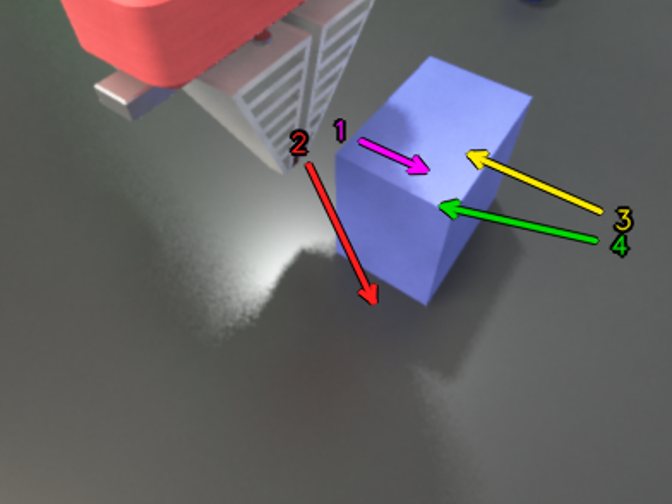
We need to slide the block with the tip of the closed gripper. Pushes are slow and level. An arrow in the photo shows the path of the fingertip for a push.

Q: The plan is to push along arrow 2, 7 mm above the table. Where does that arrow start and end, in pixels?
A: From (308, 164) to (373, 301)

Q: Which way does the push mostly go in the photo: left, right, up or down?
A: down

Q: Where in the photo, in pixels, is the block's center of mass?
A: (428, 179)

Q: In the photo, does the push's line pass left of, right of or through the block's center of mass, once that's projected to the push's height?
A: Left of it

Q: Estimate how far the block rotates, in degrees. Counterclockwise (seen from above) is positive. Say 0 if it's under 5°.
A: 29
